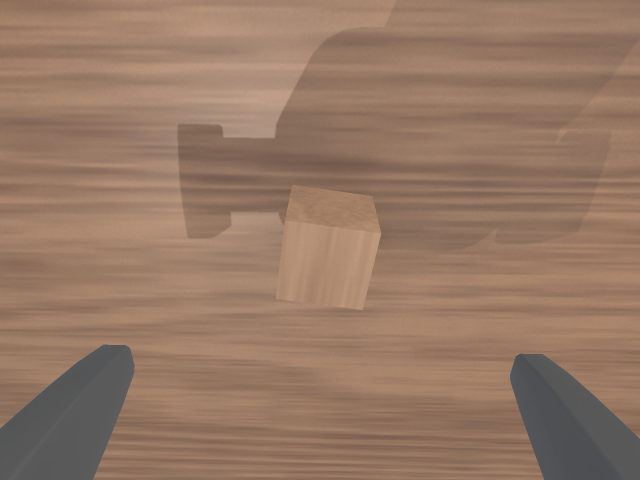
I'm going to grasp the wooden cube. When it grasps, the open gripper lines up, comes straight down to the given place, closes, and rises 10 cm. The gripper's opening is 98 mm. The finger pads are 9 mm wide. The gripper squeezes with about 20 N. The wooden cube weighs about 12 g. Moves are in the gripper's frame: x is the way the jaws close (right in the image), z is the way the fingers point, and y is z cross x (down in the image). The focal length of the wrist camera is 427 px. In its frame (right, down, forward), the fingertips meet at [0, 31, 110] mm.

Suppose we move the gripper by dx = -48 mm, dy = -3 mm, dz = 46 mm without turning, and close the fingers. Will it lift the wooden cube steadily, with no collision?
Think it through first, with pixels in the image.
Open fingertips: [48, 254] and [327, 259]
Their height above the table: 5 mm
Way in: a finger hits the wooden cube at [343, 304].
Answer: No
